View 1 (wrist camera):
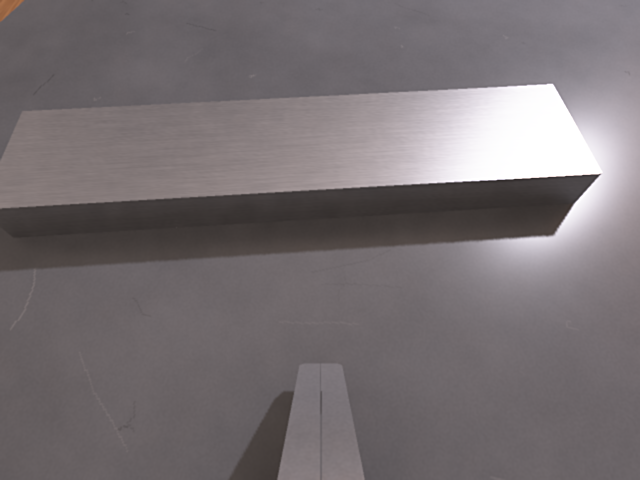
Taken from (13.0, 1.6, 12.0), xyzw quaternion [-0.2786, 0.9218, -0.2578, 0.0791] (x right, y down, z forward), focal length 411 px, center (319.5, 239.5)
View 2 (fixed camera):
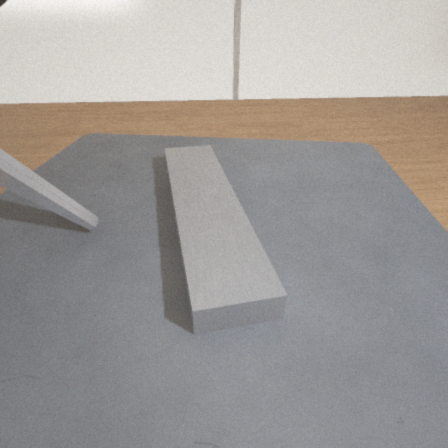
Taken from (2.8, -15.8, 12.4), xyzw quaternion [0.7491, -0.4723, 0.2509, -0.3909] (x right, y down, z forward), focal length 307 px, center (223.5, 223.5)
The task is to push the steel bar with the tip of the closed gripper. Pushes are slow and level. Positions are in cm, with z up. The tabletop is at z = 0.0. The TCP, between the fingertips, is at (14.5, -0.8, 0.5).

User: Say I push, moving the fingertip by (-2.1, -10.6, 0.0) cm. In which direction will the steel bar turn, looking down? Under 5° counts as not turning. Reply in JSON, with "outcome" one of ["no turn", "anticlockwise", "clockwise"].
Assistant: {"outcome": "anticlockwise"}
